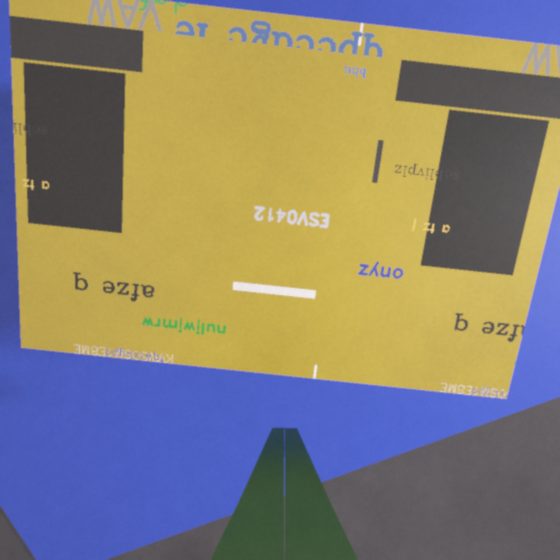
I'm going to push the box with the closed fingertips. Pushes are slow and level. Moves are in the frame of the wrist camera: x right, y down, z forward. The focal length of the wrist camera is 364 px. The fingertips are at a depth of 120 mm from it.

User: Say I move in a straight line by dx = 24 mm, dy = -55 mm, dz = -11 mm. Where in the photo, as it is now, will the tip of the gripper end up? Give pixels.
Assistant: (365, 264)

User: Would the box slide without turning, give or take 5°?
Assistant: No

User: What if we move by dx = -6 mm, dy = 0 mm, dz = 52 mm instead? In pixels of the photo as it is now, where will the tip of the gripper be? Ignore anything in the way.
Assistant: (270, 386)

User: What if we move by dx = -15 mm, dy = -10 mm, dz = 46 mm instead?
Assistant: (250, 369)

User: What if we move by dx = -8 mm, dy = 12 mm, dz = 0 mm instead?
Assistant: (261, 469)

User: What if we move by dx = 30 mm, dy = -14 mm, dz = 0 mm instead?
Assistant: (374, 392)

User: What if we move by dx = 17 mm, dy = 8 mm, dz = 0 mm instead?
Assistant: (337, 458)

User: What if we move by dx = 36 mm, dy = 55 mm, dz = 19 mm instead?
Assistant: (377, 556)

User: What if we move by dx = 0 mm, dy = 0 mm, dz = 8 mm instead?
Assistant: (284, 424)
